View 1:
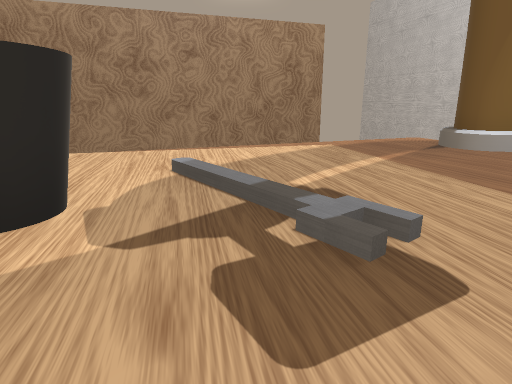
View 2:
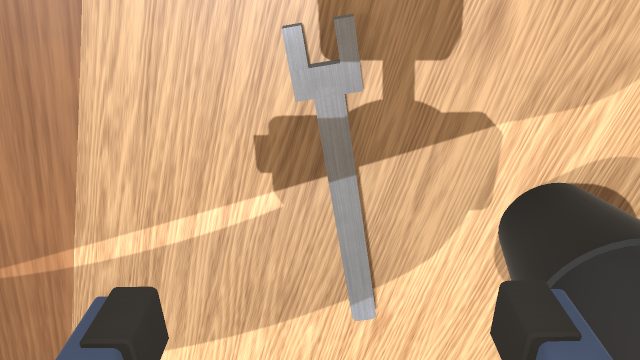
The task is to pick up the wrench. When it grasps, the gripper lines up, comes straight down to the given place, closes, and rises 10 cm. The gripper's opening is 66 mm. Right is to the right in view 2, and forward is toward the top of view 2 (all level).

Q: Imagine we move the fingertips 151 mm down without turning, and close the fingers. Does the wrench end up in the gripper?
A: Yes
